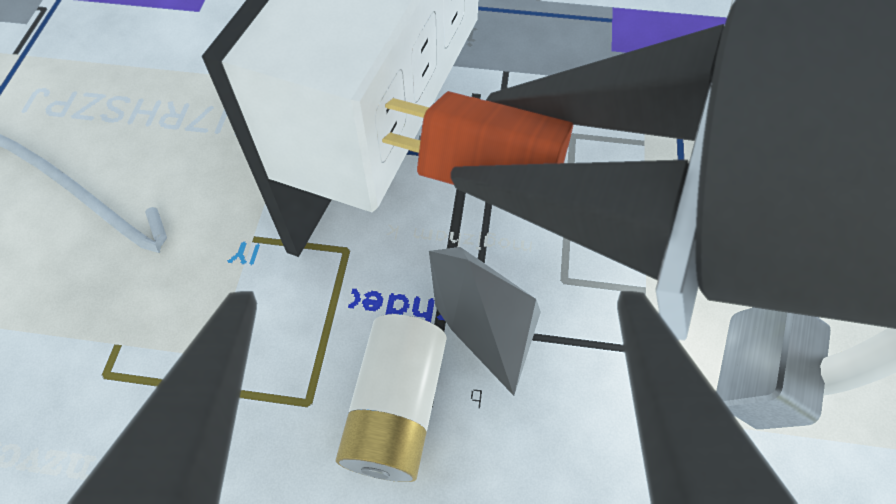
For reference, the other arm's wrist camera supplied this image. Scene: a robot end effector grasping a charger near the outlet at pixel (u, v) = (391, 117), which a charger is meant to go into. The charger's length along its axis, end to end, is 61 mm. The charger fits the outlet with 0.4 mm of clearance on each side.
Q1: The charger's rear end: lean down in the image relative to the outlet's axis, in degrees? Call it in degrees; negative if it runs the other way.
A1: -1

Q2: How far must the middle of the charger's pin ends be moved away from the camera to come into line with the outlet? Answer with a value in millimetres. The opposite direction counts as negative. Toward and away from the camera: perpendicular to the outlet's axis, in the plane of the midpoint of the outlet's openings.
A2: 18.4

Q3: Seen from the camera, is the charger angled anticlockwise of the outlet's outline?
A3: No

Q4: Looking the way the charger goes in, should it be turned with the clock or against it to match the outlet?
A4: Against it

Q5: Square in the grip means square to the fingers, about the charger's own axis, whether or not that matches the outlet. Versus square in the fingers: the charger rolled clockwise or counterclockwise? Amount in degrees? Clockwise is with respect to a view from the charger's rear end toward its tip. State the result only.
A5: clockwise, 27°

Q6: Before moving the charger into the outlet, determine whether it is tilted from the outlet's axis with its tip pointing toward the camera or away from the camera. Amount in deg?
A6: away, 1°
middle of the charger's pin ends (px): (386, 120)
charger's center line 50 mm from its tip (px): (526, 157)
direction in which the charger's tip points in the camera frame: [-0.94, -0.29, 0.20]
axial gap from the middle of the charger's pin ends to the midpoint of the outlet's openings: 4.7 mm
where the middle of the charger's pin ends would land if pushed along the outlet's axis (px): (374, 116)
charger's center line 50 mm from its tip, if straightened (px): (525, 161)
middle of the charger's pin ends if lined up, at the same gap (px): (403, 120)
